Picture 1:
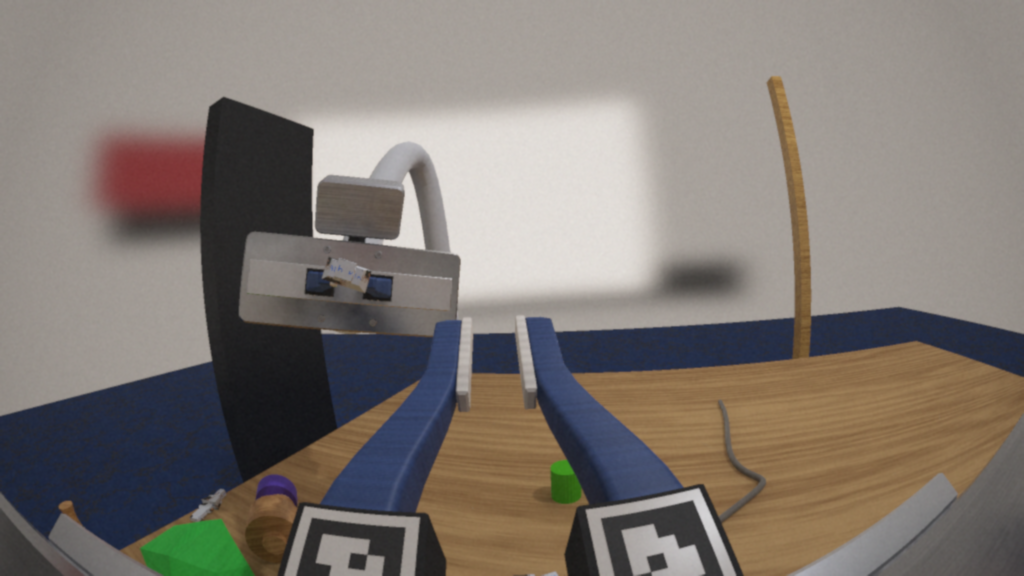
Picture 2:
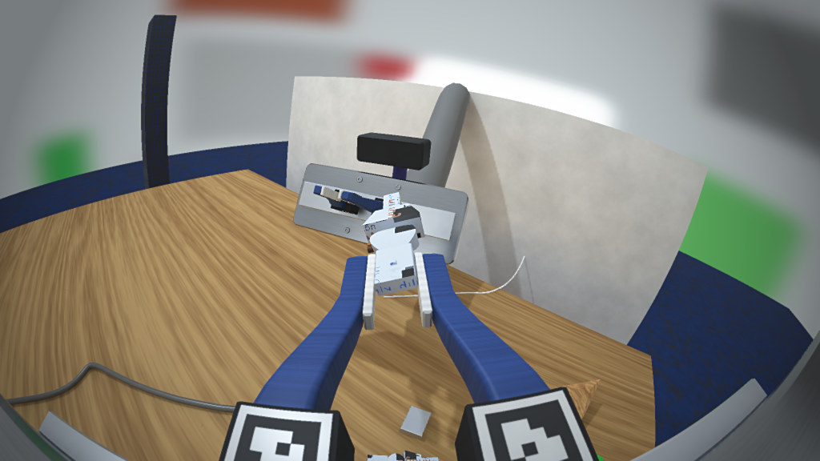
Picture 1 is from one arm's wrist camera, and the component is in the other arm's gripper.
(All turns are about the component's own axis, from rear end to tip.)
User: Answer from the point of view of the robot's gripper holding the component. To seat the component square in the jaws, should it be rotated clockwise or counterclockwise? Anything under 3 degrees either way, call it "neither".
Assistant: Clockwise
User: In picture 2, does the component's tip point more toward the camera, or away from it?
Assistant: Away
